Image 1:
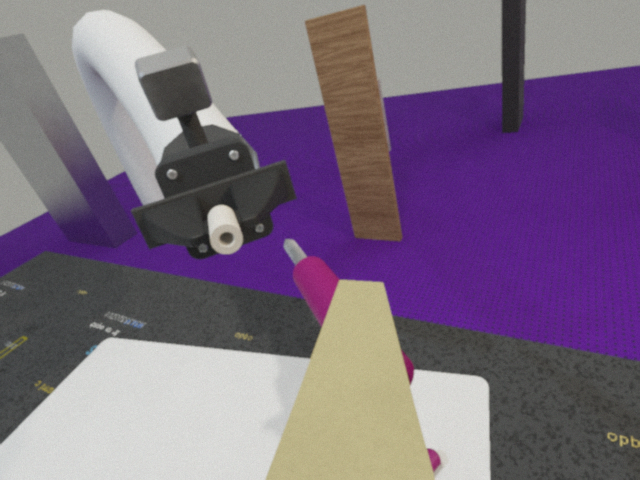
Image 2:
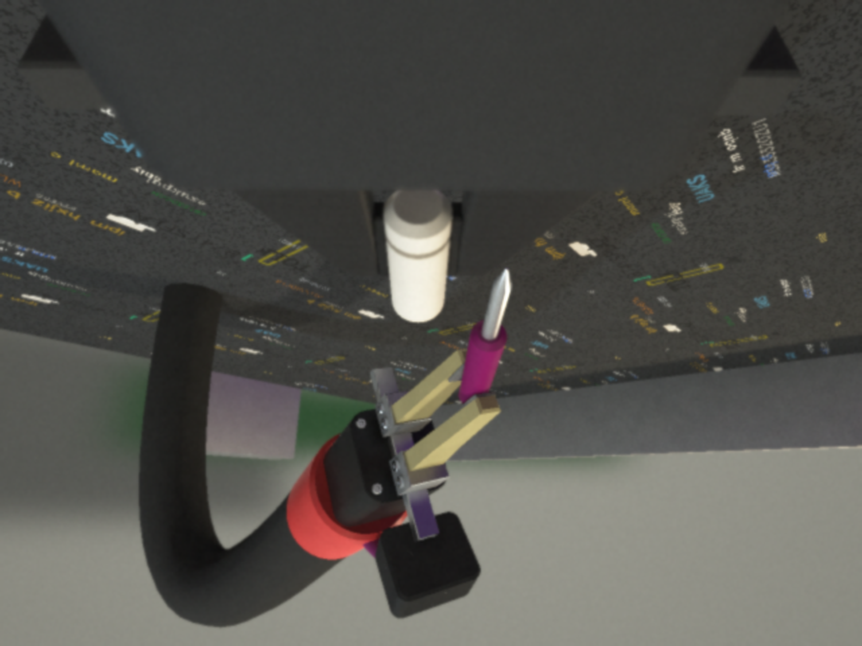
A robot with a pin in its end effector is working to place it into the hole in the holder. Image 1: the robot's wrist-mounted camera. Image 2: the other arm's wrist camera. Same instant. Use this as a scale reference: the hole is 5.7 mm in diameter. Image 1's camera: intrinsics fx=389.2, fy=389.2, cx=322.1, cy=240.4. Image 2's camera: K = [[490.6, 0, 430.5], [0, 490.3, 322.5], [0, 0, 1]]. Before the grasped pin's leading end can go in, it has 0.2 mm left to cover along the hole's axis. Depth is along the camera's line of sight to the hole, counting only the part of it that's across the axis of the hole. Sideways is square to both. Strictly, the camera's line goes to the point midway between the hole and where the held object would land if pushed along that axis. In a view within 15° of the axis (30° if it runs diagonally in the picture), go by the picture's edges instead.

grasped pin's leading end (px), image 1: (285, 239)
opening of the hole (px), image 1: (226, 239)
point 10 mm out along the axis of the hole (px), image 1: (228, 247)
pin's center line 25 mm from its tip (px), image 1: (300, 259)
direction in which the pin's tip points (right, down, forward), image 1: [-0.30, -0.29, 0.91]
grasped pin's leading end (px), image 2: (506, 268)
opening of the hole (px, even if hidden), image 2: (418, 298)
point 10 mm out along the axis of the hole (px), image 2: (418, 317)
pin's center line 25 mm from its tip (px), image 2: (494, 316)
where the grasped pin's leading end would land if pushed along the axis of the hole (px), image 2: (506, 268)
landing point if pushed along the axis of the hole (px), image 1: (285, 239)
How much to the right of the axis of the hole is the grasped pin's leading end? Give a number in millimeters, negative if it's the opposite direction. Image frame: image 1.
21.6
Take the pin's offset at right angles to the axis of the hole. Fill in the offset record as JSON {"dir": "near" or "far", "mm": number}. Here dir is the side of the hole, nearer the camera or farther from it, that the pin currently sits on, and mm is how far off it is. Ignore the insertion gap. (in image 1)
{"dir": "far", "mm": 10.7}
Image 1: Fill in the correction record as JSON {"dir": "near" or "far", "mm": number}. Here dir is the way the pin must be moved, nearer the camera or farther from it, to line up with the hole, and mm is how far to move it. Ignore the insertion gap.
{"dir": "near", "mm": 10.7}
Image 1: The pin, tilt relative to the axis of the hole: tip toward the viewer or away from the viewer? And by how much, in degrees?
away, 1°
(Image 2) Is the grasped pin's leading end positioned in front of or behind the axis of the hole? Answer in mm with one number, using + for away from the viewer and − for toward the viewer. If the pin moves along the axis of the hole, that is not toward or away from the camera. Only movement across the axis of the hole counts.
12.6
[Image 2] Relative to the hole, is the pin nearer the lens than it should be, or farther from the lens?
Farther
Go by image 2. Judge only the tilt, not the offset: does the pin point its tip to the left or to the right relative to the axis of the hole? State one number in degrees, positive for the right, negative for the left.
-1
